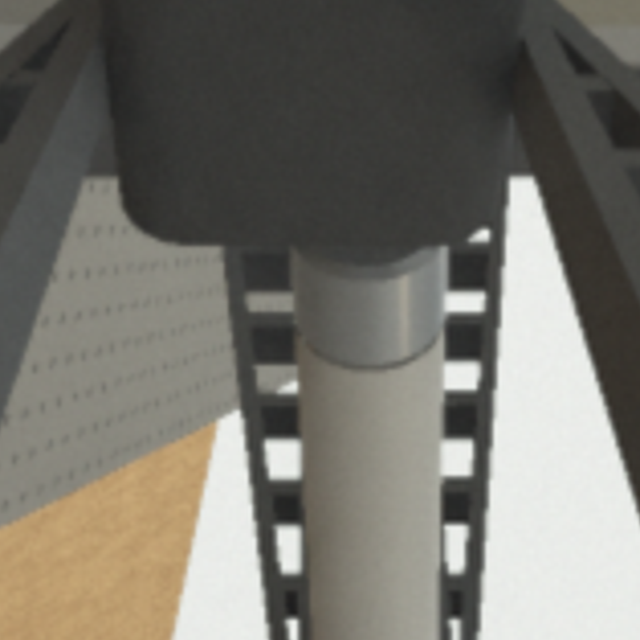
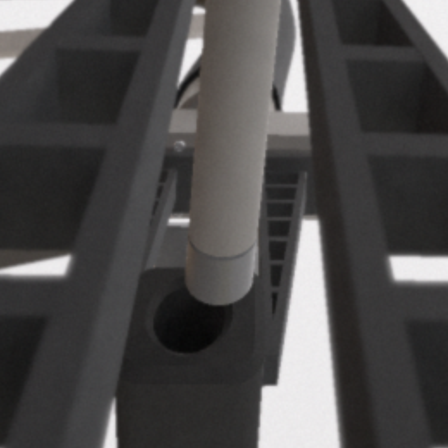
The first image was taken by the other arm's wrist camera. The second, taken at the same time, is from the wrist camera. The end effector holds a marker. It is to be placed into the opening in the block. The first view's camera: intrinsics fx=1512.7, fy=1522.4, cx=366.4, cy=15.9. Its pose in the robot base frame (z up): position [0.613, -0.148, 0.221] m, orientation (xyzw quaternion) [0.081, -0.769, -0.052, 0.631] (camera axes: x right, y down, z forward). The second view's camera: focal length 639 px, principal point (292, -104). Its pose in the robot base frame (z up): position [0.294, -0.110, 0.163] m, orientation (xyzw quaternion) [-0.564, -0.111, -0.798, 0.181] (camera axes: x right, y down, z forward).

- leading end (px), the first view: (368, 217)
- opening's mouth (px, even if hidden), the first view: (301, 143)
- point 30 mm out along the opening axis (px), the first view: (300, 340)
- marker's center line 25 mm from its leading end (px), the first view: (371, 389)
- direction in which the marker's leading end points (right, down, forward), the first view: [-0.01, -0.82, -0.57]
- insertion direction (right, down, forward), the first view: [0.03, -0.76, -0.65]
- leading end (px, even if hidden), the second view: (218, 280)
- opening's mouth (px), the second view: (189, 312)
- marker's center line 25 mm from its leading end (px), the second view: (227, 186)
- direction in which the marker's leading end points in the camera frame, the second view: [-0.10, 0.97, 0.21]
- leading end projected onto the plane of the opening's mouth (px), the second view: (217, 312)
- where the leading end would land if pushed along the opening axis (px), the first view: (371, 144)

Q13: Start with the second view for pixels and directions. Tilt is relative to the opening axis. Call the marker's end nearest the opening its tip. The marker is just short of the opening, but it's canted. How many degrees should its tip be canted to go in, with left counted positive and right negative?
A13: -3°

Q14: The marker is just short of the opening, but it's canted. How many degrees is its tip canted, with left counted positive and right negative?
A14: +3°

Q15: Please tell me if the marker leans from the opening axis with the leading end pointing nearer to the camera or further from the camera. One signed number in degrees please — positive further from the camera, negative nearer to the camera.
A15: -6

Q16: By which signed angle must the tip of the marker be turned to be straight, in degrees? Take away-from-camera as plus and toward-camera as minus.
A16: +6°

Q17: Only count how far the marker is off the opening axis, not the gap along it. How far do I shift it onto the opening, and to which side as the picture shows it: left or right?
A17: 7 mm to the left

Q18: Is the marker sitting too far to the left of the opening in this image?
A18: No
